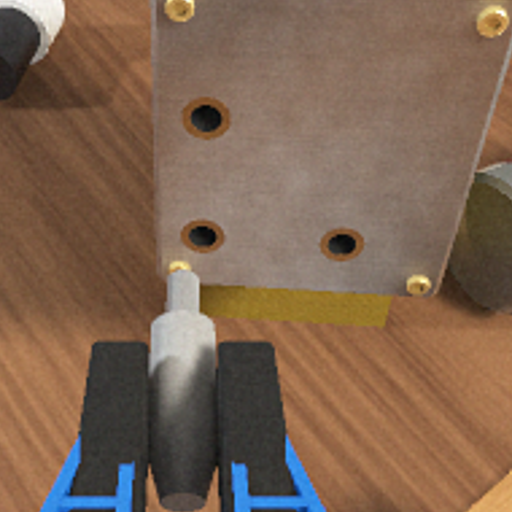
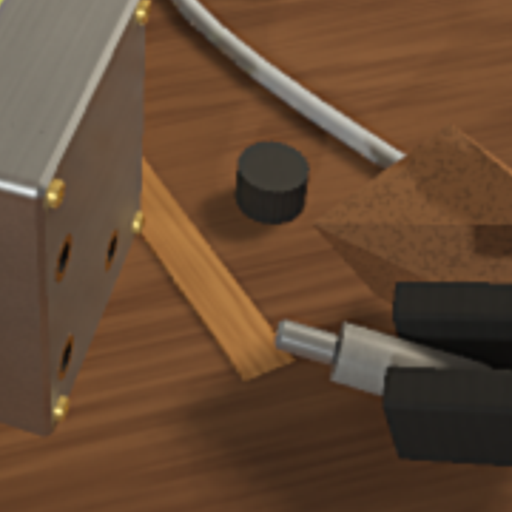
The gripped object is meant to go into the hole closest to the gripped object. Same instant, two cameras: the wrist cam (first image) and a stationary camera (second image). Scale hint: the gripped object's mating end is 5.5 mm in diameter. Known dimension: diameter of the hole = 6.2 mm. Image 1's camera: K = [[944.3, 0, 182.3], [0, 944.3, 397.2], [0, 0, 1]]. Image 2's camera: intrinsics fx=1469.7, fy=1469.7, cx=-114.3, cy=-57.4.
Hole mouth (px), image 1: (206, 118)
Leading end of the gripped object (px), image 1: (182, 276)
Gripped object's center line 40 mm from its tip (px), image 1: (182, 489)
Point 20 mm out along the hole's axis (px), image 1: (199, 184)
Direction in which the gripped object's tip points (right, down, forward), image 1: [0.00, -0.86, 0.52]
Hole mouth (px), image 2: (63, 257)
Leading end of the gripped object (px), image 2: (276, 333)
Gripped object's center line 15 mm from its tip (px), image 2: (360, 358)
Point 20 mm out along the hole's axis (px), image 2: (165, 286)
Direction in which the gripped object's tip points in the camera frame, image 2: [-0.94, -0.24, 0.25]
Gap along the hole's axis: 41 mm
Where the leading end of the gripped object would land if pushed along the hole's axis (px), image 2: (61, 271)
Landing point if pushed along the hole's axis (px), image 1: (199, 129)
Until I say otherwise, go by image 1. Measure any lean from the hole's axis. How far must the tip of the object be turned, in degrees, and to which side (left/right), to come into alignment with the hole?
5 degrees, right
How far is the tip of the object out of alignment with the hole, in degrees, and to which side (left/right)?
5 degrees, left
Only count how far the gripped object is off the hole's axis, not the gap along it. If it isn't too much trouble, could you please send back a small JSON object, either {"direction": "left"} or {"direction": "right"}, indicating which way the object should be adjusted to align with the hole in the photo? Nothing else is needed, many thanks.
{"direction": "right"}
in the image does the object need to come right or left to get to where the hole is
right
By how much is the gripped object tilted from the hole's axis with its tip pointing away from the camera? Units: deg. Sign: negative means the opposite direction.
-7
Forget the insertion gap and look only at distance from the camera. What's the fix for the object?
Move it toward the camera.
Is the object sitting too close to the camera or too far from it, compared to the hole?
Too far
